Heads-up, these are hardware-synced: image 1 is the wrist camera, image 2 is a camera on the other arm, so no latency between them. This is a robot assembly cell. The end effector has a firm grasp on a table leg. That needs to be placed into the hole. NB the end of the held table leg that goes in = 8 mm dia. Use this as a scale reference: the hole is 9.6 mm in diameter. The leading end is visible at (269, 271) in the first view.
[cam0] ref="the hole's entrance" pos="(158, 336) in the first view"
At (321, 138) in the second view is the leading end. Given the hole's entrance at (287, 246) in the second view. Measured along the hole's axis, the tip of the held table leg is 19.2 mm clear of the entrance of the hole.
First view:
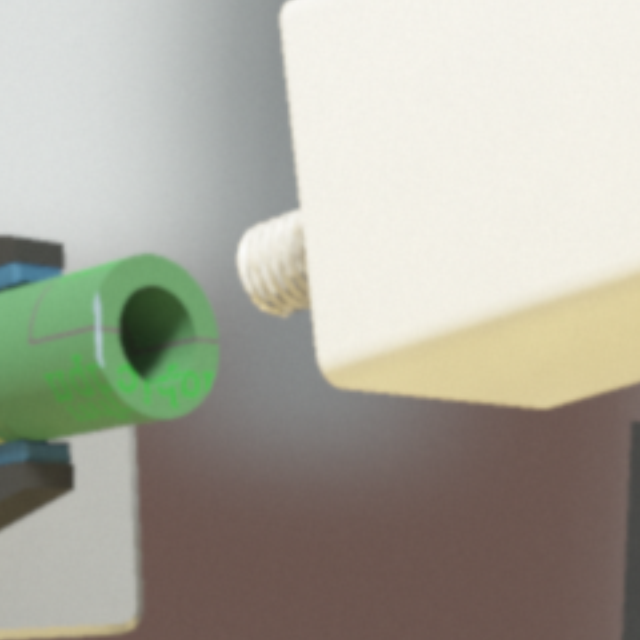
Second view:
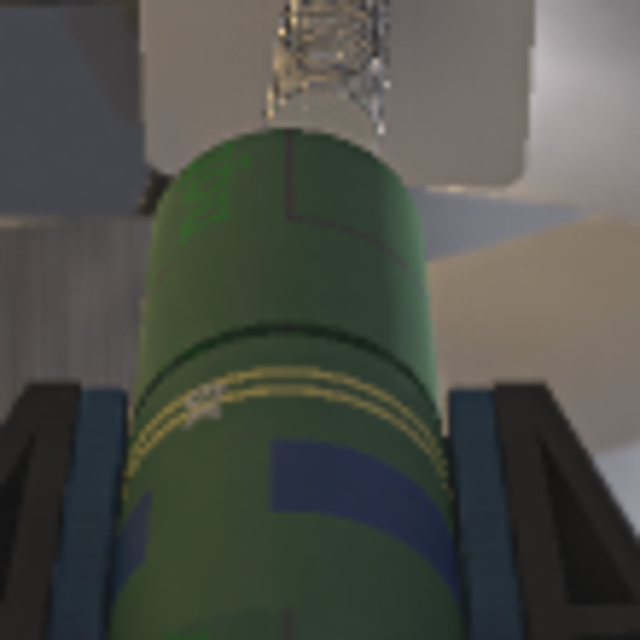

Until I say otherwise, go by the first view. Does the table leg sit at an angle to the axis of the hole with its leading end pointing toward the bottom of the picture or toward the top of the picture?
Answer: down
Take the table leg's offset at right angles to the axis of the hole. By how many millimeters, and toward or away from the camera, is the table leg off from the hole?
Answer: 3.2 mm toward the camera.
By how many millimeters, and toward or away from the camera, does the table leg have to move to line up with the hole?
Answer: 3.2 mm away from the camera.
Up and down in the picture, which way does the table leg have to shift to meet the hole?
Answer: Down
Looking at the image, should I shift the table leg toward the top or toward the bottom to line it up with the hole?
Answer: Shift it toward the bottom of the image.
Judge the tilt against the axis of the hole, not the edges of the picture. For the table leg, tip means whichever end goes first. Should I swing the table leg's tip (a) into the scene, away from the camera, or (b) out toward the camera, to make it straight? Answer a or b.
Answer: a
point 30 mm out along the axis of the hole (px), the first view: (397, 280)
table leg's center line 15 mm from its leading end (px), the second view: (334, 31)
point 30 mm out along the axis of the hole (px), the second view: (287, 11)
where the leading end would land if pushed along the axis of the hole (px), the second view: (325, 303)
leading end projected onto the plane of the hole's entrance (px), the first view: (124, 308)
